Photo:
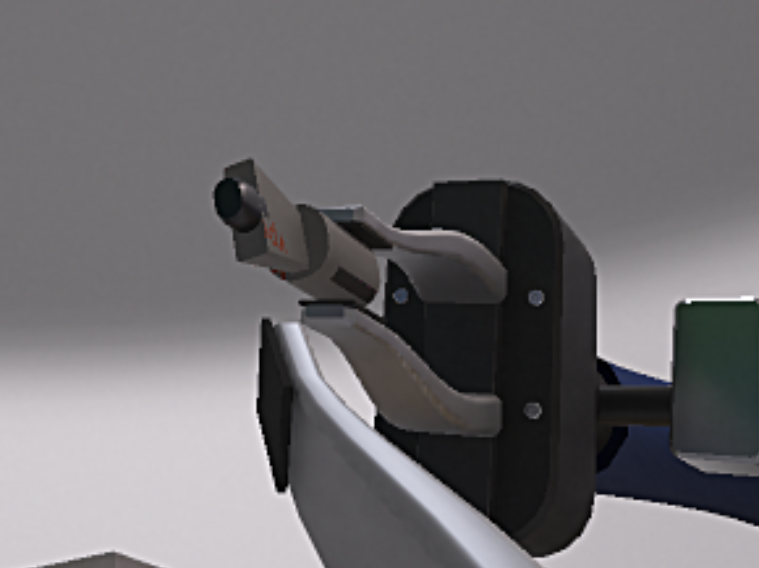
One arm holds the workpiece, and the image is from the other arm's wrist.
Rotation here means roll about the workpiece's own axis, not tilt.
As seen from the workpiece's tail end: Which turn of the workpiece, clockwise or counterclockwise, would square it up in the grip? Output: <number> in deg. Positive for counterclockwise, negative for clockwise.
+17
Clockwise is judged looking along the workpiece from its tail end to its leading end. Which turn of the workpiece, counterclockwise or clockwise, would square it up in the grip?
counterclockwise
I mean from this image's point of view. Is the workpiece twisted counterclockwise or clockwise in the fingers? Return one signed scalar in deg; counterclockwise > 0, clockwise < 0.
+17
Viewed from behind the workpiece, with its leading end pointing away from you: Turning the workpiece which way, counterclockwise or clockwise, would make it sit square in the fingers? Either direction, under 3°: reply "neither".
counterclockwise
